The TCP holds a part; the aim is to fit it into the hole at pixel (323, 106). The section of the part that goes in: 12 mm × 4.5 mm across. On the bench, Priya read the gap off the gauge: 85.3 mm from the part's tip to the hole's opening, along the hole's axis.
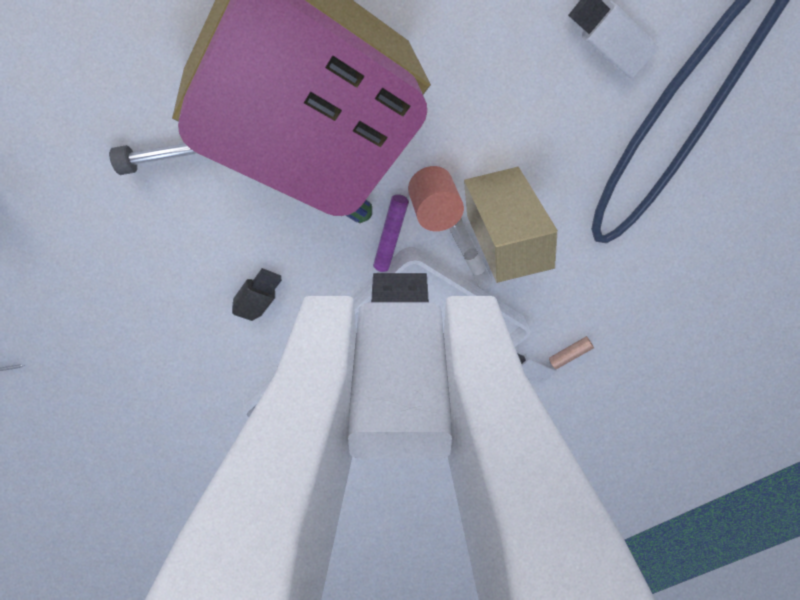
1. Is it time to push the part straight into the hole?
Not yet. Swing the part's tail end 9° right and 8° farther from the camera, pivoting on its tip. Roll it 36° clockwise, as seen from its tail end. Move the part 10.2 mm left and 2.0 mm closer to the camera. Then push it straight in.

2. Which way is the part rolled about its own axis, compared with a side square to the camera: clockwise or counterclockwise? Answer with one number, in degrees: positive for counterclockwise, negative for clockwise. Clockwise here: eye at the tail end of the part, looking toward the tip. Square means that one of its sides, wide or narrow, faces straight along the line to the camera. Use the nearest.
0

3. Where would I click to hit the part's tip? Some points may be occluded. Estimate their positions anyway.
[399, 280]

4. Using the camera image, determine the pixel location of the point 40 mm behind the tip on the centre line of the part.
[399, 424]

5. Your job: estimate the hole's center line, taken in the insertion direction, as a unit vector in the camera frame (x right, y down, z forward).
[-0.18, -0.70, 0.69]

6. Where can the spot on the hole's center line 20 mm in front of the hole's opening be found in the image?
[328, 136]

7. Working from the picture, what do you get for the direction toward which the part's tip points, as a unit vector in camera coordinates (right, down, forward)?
[0.00, -0.63, 0.78]

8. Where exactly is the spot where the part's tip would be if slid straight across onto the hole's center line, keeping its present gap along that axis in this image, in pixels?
[353, 283]

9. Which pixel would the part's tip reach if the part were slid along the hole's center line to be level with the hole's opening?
[354, 106]
